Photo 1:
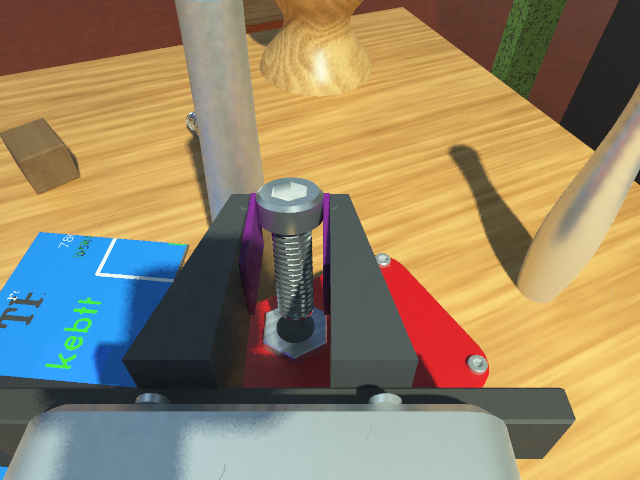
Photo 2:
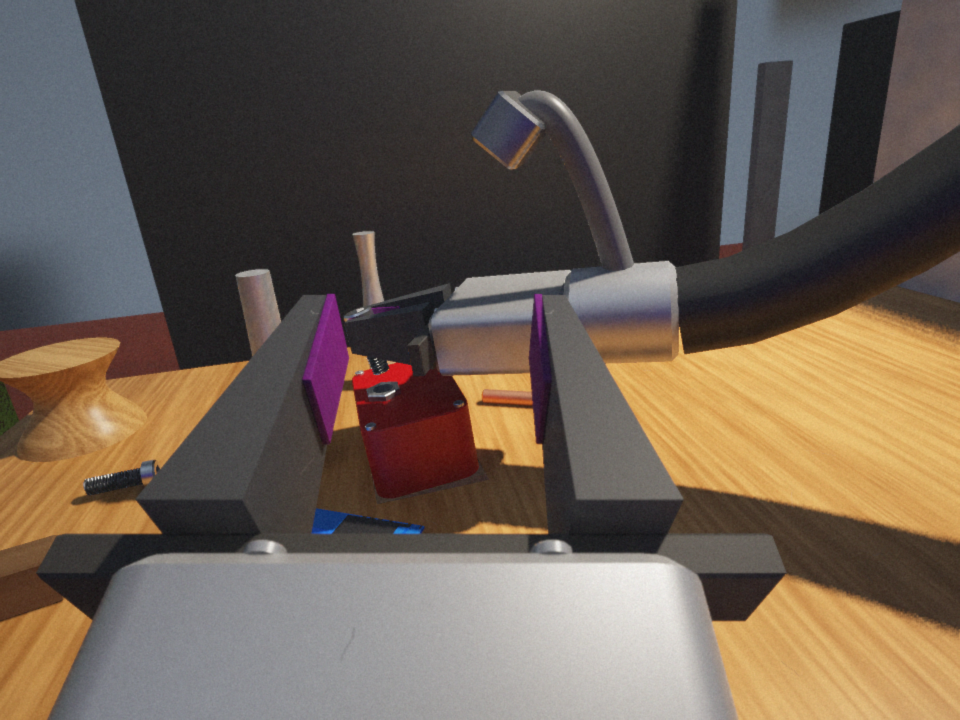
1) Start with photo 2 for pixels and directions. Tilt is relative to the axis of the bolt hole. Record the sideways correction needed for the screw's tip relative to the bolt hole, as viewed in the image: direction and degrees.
Left, 9°
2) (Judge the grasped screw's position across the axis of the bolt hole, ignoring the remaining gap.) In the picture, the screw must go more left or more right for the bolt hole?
More left
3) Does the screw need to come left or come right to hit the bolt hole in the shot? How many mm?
Left, 1.4 mm
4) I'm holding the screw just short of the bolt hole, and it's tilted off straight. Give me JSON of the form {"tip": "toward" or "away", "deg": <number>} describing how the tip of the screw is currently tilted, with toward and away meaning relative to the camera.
{"tip": "toward", "deg": 5}
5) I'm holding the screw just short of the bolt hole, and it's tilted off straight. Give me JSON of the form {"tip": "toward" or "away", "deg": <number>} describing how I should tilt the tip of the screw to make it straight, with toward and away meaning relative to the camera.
{"tip": "away", "deg": 5}
